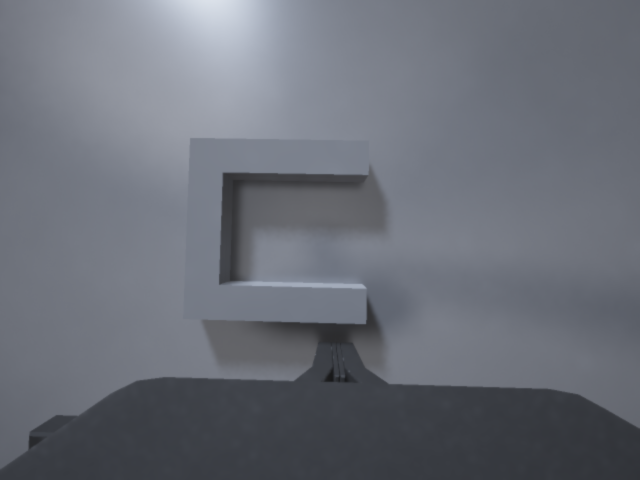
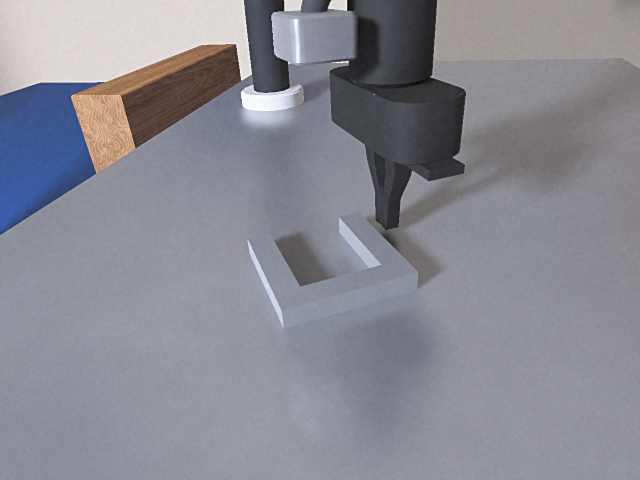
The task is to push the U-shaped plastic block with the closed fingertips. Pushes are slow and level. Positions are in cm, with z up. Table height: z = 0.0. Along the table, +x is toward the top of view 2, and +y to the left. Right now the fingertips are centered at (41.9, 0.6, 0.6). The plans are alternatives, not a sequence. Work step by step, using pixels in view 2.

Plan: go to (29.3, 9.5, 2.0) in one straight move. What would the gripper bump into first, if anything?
Path of the gripper's tip: (386, 223) to (238, 333)
Height above the table: 0.6 cm to 2.0 cm
After 1.5 cm, a finger hits the U-shaped plastic block at (365, 220).
Answer: The U-shaped plastic block

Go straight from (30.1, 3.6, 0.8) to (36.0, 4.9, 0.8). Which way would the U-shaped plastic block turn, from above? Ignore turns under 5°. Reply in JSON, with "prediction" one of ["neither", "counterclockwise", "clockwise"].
Center of mass: (331, 268)
Path: (356, 336) to (330, 270)
Looking along the push, its line passes 0.1 cm left of the center of mass.
That leaves almost no lever to turn it.
Answer: {"prediction": "neither"}

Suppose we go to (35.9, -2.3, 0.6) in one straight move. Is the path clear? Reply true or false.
Path of the gripper's tip: (386, 223) to (446, 268)
Height above the table: 0.6 cm to 0.6 cm
Nothing is in the way.
Answer: true

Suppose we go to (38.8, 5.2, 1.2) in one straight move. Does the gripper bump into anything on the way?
Path of the gripper's tip: (386, 223) to (324, 242)
Height above the table: 0.6 cm to 1.2 cm
After 1.2 cm, a finger hits the U-shaped plastic block at (362, 216).
Answer: Yes

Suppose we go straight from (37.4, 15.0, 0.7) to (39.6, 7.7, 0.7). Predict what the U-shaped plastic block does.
Center of mass: (331, 268)
Path: (176, 267) to (289, 244)
Looking along the push, its line passes 3.9 cm left of the center of mass.
Pushing on the left turns it clockwise.
Answer: It slides, and turns clockwise by about 20° (seen from above).

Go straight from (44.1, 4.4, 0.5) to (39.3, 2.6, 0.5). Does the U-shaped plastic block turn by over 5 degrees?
Center of mass: (331, 268)
Path: (335, 213) to (362, 244)
Looking along the push, its line passes 3.1 cm left of the center of mass.
Pushing on the left turns it clockwise.
Answer: Yes.
